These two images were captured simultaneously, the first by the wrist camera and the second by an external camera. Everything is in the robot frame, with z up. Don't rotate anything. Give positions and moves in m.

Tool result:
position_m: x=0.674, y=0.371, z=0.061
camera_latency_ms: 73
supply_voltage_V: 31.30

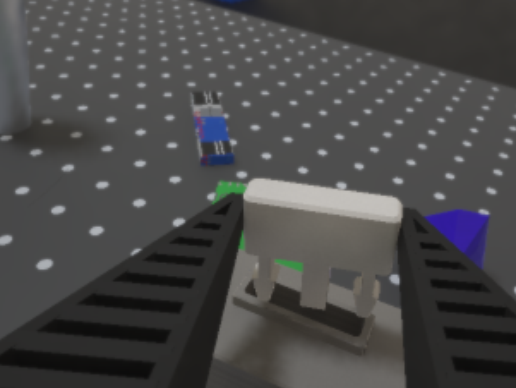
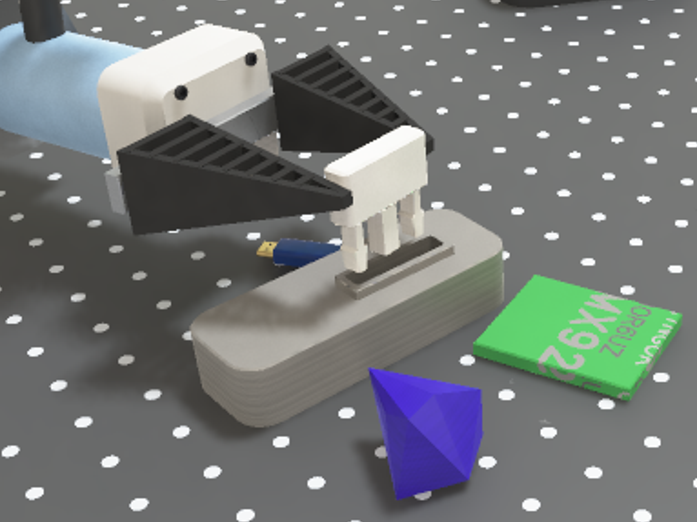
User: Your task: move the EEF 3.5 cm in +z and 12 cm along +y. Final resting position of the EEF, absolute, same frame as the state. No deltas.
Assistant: x=0.674, y=0.491, z=0.096
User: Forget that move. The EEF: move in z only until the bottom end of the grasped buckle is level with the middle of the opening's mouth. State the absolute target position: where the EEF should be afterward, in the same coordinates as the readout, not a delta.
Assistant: x=0.674, y=0.371, z=0.056
